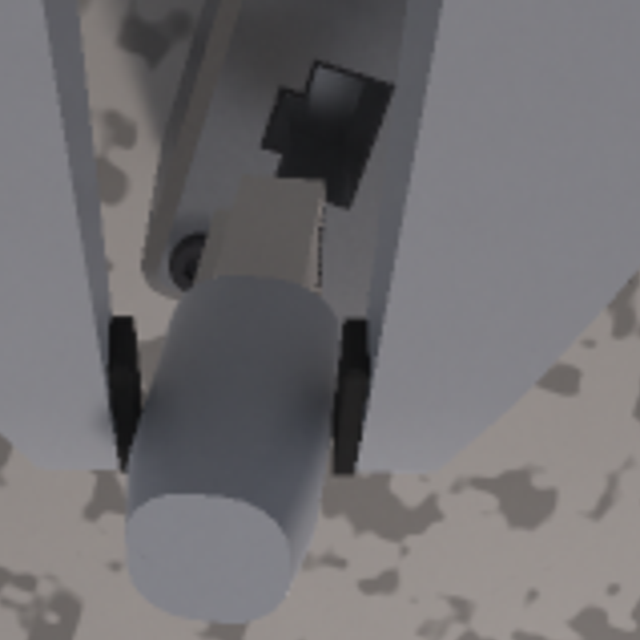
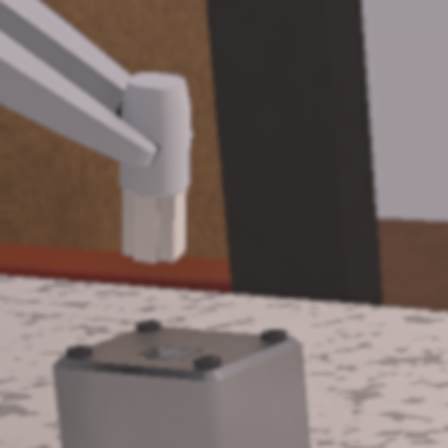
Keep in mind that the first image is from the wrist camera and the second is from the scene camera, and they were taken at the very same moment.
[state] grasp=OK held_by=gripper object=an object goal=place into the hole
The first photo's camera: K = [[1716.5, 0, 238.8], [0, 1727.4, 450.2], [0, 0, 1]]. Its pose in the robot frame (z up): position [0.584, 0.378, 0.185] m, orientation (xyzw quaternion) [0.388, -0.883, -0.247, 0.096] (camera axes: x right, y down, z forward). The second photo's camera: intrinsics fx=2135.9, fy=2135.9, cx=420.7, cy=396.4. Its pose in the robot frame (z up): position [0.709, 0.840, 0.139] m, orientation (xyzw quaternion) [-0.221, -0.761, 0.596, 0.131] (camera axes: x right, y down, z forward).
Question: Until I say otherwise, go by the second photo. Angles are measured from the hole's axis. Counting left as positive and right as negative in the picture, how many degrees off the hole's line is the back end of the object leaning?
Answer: -6°
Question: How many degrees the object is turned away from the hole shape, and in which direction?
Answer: 17° counterclockwise
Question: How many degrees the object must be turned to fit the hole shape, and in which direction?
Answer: 17° clockwise
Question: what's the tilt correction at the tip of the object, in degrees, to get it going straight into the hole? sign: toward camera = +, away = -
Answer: +10°
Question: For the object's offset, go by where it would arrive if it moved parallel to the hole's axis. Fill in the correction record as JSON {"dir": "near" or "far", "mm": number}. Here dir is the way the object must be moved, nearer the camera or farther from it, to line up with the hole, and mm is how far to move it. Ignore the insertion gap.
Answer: {"dir": "far", "mm": 4}
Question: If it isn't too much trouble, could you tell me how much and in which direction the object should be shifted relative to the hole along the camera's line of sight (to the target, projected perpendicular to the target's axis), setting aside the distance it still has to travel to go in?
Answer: 4 mm away from the camera
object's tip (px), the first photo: (282, 237)
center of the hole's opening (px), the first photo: (332, 136)
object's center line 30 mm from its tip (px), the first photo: (226, 478)
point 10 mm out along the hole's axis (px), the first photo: (335, 176)
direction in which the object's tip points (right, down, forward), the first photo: [0.15, -0.64, 0.76]
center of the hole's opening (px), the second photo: (170, 352)
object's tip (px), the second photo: (153, 253)
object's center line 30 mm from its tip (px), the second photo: (155, 118)
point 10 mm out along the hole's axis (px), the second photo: (166, 308)
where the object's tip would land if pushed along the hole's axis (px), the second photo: (163, 357)
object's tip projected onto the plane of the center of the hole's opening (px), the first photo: (282, 137)
